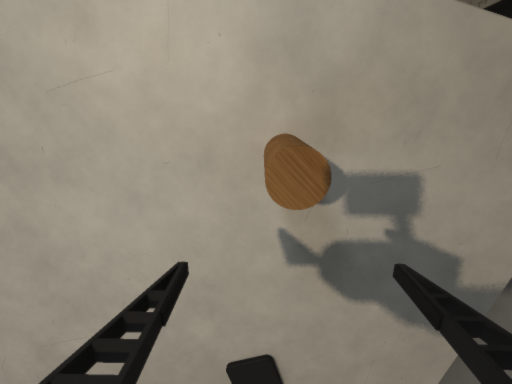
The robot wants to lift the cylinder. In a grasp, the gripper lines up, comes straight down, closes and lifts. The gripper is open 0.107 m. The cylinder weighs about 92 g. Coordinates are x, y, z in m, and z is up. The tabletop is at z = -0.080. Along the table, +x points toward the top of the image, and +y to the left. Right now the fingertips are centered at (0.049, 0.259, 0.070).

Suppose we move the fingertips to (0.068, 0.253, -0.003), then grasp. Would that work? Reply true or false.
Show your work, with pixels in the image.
Open fingertips: (219, 192) and (357, 192)
Their height above the table: 0.077 m
Way in: clear.
The fingers overlap it by 0.026 m from their tips.
They meet a corner or a slope.
That's too steep for friction to hold.
Answer: false

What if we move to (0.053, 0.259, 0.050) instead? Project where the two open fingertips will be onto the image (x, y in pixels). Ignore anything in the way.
(197, 242) and (377, 244)
